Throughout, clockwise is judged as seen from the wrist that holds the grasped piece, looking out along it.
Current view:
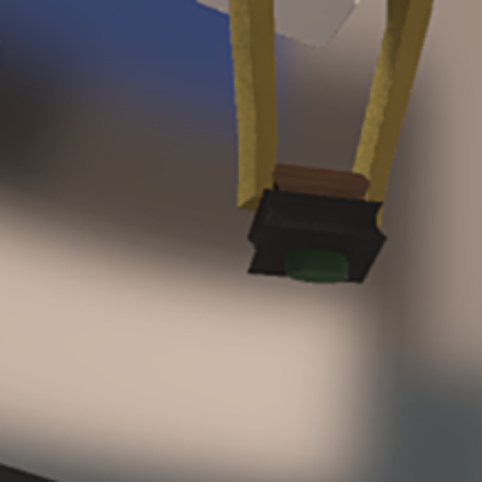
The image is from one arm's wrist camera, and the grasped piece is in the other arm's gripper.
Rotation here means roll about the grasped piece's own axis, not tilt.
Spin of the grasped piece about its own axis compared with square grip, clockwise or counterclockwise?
clockwise
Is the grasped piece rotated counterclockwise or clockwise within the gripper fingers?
clockwise
